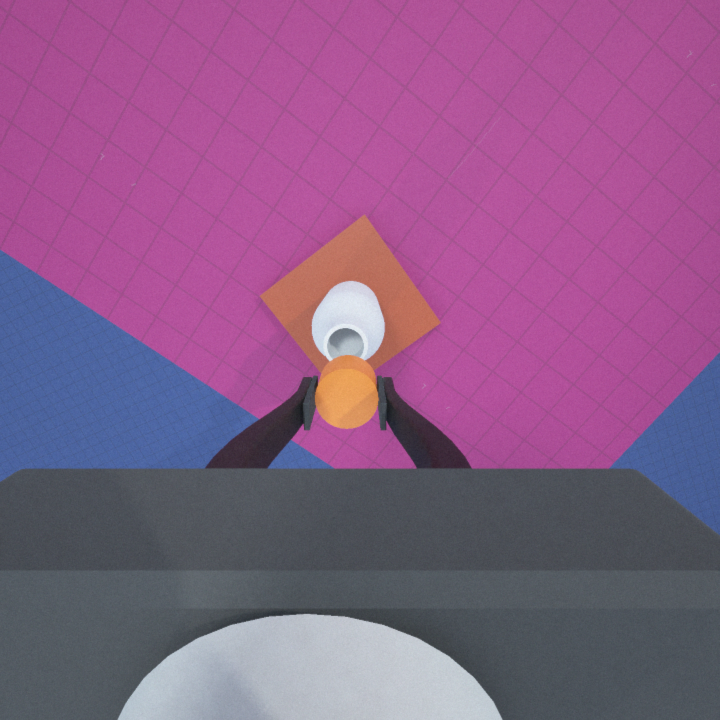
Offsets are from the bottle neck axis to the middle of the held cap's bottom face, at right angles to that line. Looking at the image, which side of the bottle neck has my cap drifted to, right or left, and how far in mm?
Right, 1 mm

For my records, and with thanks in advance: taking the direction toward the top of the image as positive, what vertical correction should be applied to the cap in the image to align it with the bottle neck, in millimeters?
+14 mm
